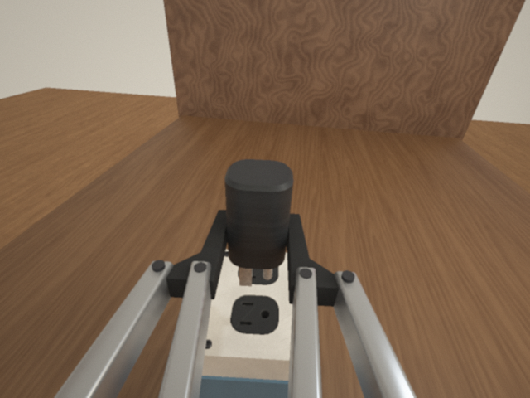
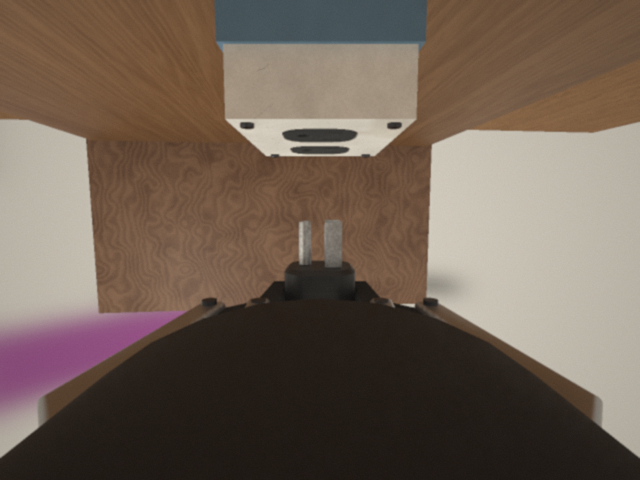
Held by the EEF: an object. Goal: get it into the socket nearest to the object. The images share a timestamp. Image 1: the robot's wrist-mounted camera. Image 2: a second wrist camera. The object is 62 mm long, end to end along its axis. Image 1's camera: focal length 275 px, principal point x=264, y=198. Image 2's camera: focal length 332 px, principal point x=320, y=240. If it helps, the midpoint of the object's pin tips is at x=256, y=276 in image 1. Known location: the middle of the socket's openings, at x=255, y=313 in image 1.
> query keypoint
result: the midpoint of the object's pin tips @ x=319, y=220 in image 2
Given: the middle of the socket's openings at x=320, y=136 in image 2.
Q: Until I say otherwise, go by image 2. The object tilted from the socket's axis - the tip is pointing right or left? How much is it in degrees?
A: 0 deg

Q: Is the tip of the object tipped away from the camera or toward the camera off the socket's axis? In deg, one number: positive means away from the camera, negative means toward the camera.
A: 0
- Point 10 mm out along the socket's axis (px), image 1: x=255, y=302
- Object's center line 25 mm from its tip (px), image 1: x=257, y=240
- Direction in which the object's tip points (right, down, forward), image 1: [-0.04, 0.84, 0.54]
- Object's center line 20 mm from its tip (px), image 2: x=319, y=270
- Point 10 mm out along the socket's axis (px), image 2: x=320, y=162
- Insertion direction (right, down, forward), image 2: [0.00, -0.99, -0.11]
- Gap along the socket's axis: 32.3 mm
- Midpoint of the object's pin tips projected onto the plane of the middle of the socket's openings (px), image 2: x=319, y=136
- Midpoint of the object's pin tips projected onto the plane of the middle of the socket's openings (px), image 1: x=255, y=313
